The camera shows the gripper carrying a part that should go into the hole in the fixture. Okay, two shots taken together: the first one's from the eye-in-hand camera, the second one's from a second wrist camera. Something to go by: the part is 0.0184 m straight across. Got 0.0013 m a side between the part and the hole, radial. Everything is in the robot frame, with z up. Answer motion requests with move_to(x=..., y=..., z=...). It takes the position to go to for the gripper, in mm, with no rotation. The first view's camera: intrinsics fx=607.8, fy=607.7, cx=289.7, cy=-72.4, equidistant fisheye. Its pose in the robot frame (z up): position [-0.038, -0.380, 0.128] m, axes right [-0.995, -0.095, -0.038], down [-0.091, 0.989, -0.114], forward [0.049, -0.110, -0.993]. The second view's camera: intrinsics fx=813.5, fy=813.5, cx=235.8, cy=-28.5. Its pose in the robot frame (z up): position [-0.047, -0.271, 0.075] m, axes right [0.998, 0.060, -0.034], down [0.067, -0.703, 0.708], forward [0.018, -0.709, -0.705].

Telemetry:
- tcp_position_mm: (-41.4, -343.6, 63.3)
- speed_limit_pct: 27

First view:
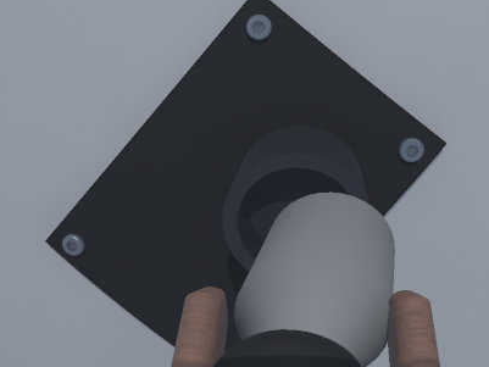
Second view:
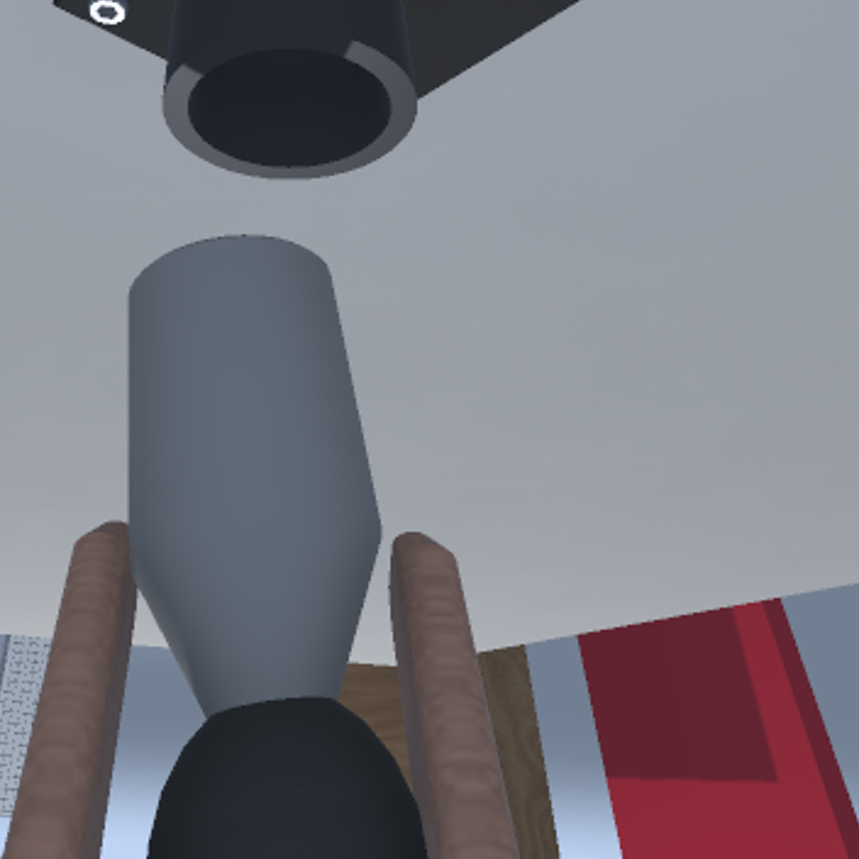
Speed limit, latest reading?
27%
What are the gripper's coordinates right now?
(-41.4, -343.6, 63.3)
